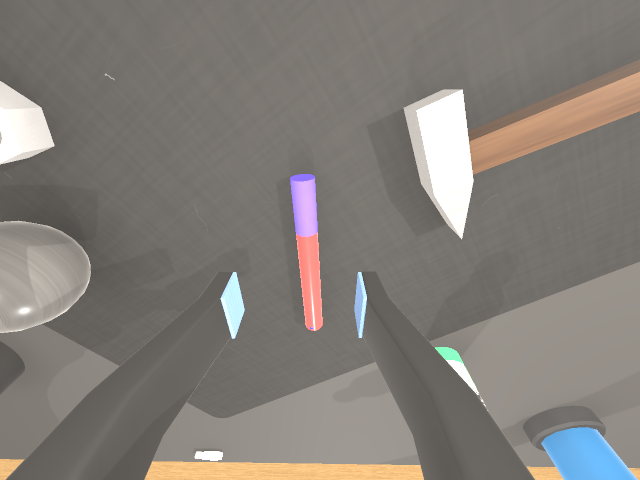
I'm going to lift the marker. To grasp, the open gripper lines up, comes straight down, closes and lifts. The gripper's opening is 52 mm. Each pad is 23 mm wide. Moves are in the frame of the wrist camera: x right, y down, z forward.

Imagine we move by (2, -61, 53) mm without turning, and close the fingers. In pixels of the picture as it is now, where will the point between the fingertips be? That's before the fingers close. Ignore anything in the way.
(307, 183)

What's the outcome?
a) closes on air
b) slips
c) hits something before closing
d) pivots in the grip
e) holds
e
